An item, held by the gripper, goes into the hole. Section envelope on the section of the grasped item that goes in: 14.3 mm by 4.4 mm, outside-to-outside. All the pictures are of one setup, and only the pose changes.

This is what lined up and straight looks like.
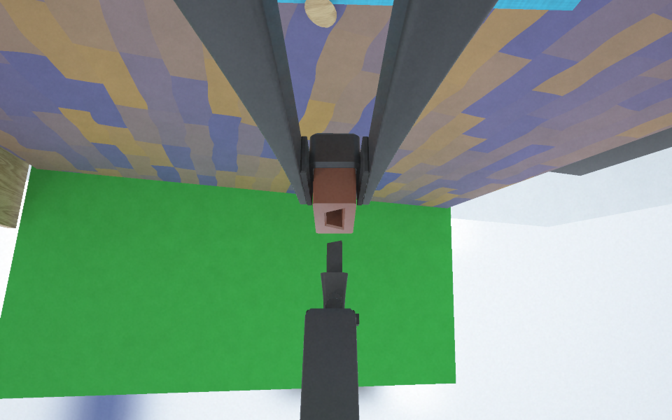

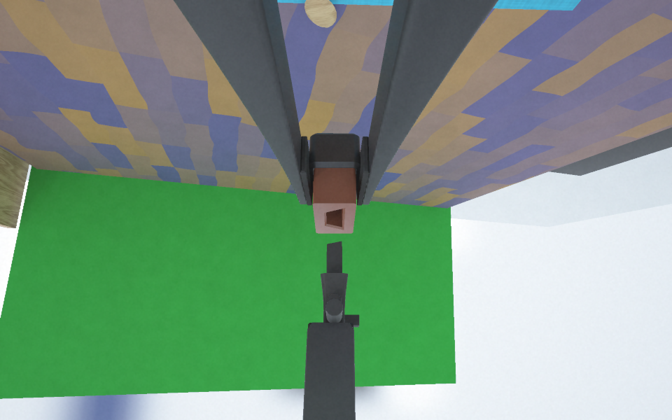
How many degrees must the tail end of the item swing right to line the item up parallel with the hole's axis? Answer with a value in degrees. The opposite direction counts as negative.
0

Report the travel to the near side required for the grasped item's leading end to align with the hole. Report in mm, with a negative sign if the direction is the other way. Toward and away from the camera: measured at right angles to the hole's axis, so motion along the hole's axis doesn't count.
-0.2
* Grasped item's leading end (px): (334, 248)
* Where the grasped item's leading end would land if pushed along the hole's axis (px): (334, 219)
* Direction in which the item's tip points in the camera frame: [0.00, -0.91, 0.42]
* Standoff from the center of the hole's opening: 9.7 mm

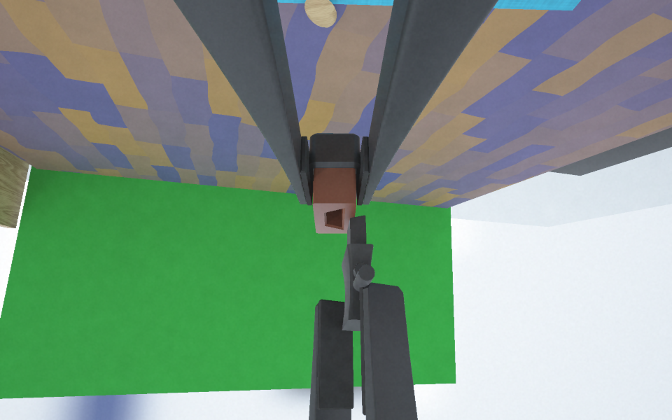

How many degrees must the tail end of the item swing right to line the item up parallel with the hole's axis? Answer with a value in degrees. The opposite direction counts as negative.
0

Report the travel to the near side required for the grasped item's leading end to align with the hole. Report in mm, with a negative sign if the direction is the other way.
0.3
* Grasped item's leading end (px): (355, 223)
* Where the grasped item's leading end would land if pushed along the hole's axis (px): (355, 219)
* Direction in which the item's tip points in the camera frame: [0.00, -0.91, 0.42]
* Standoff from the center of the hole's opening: 1.2 mm

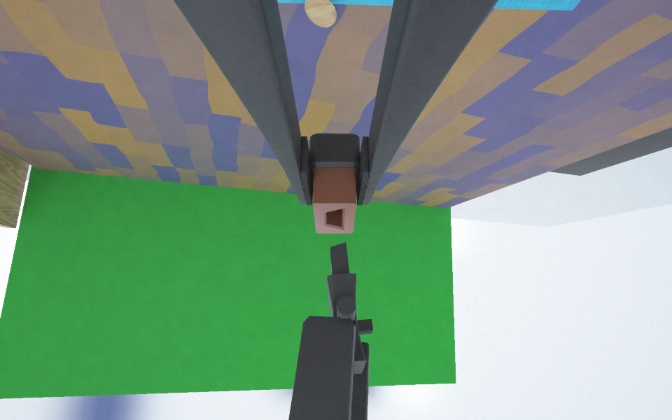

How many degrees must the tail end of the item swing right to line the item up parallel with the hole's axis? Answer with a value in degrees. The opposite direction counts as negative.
-5

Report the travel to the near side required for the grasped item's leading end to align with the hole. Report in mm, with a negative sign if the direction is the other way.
-6.3
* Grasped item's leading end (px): (337, 252)
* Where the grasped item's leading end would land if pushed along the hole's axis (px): (337, 211)
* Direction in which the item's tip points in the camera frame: [-0.08, -0.86, 0.50]
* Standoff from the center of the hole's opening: 12.9 mm

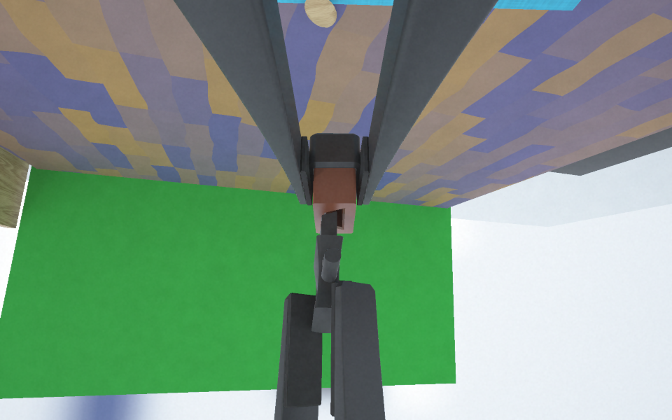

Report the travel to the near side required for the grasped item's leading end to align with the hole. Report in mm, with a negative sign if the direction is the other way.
-0.1
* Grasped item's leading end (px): (327, 222)
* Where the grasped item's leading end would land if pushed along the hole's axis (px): (327, 219)
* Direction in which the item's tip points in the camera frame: [0.00, -0.84, 0.54]
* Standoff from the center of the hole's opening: 1.1 mm

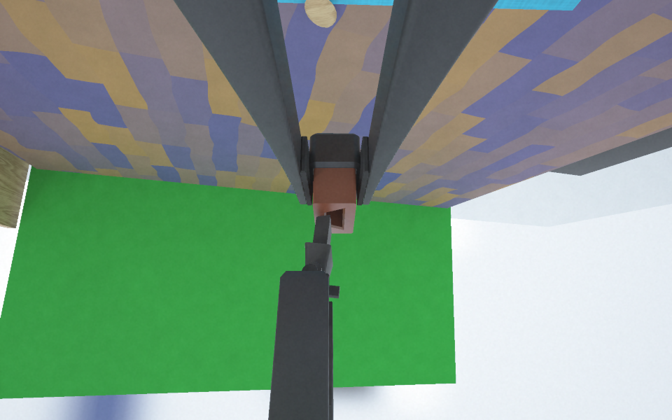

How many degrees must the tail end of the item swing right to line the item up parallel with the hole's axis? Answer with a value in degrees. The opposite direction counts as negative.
6

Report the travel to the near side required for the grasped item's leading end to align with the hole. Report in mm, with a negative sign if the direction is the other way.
0.3
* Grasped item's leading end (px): (324, 222)
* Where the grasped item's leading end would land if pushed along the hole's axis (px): (324, 219)
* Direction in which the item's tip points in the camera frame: [0.11, -0.91, 0.40]
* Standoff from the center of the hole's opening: 0.9 mm

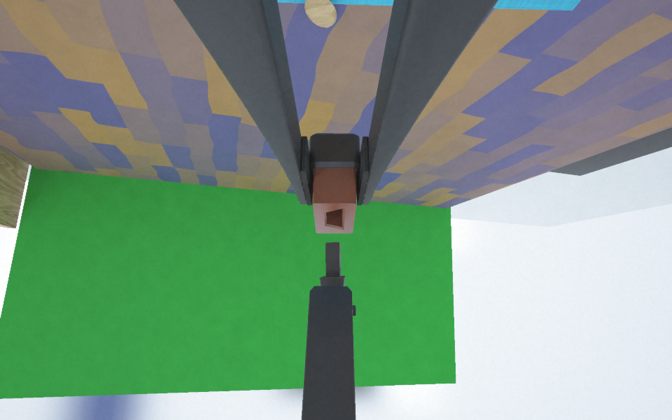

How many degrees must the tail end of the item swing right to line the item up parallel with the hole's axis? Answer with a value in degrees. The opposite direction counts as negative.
-1

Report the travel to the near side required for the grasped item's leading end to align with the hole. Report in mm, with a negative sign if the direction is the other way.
7.0
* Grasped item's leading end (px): (333, 243)
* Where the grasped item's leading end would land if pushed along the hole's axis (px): (333, 228)
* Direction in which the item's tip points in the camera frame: [-0.01, -0.99, 0.15]
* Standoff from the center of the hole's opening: 5.4 mm
